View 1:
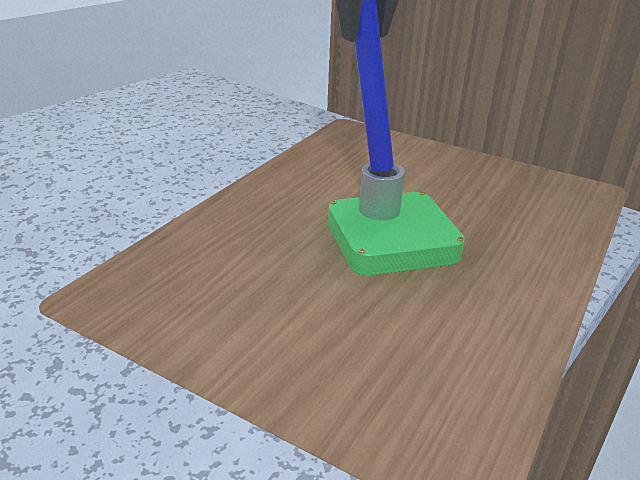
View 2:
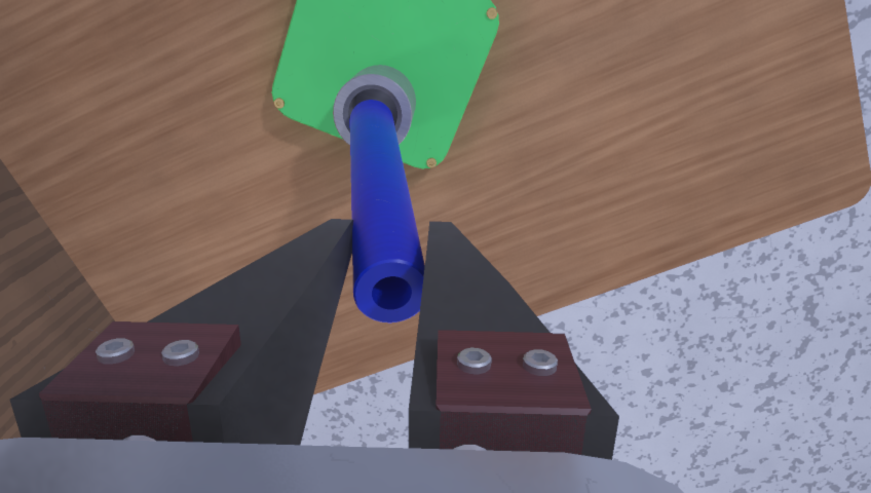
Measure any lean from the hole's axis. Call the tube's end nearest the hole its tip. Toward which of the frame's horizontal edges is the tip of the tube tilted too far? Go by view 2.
Toward the top edge
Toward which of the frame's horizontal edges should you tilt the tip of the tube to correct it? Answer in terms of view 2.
Toward the bottom edge
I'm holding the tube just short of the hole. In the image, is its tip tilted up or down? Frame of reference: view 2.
Up
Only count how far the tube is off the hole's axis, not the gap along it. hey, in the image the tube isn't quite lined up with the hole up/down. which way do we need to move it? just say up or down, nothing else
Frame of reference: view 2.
up
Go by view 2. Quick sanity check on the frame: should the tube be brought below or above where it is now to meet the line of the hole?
Above
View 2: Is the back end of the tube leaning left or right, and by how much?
Right, 8.3°
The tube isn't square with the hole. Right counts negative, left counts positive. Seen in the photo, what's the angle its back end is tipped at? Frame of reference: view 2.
-8.3°
